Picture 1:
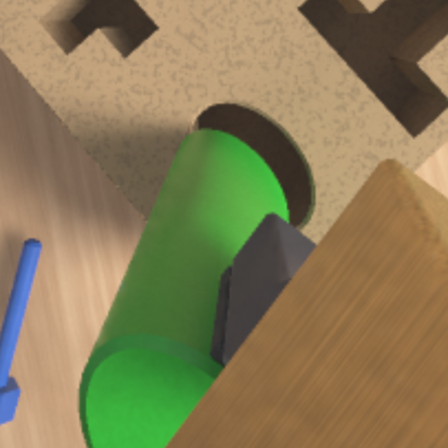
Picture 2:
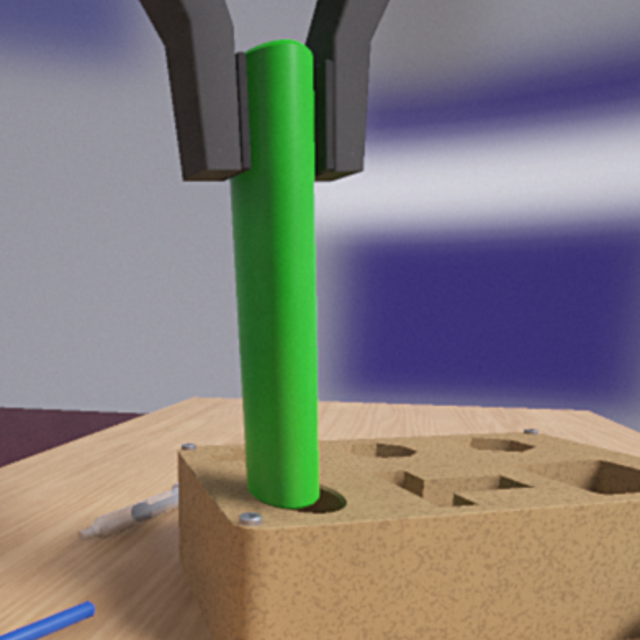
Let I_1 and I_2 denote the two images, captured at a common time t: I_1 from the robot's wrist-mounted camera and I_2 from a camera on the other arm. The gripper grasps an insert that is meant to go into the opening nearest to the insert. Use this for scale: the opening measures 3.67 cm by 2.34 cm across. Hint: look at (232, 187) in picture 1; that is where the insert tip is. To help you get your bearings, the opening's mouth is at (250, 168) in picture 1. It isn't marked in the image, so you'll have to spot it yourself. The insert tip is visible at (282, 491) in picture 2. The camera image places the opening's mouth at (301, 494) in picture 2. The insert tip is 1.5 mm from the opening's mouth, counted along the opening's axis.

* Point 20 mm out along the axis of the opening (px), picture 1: (251, 183)
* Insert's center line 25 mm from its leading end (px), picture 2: (279, 412)
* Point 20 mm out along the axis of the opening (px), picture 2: (303, 431)
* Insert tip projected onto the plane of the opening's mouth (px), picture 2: (282, 496)
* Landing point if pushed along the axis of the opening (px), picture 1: (232, 186)
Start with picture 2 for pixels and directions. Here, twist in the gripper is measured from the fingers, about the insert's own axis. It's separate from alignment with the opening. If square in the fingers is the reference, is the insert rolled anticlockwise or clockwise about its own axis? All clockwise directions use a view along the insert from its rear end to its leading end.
Clockwise
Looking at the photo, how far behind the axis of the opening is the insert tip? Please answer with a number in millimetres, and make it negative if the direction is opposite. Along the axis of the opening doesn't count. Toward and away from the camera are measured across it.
-2.5
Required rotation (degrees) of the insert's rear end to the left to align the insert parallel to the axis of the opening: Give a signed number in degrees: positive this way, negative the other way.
-3.5
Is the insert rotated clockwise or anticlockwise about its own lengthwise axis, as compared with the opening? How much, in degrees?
1.2 deg clockwise
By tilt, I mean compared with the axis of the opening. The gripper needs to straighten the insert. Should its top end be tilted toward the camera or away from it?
away
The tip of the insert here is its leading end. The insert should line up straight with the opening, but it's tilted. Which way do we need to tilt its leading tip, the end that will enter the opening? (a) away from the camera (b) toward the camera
b
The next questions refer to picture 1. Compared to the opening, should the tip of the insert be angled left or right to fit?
Left.
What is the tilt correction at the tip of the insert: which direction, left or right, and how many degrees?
Left, 1.8°
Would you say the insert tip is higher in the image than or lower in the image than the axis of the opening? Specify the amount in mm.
4.5 mm lower
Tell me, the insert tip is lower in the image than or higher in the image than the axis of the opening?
Lower
